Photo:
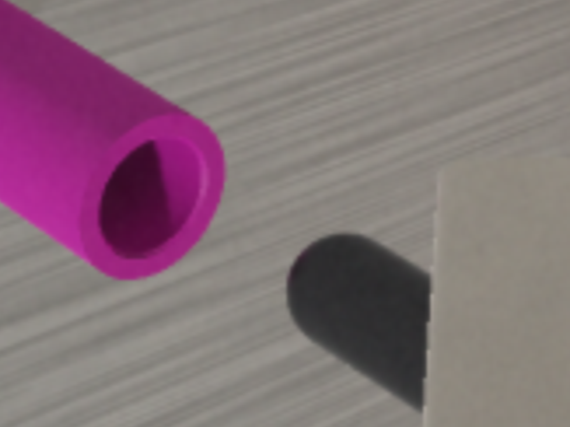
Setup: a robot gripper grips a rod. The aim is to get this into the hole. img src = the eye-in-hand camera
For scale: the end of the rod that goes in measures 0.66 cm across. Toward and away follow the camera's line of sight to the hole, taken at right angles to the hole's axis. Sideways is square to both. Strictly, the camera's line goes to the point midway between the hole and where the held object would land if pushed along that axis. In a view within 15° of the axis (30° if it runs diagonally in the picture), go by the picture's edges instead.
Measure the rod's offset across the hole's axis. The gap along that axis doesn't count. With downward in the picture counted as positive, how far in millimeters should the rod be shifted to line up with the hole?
+1.4 mm

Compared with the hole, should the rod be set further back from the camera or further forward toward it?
Further forward

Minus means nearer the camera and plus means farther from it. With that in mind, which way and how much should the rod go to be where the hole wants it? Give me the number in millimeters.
-1.1 mm

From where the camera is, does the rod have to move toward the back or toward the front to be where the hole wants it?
front
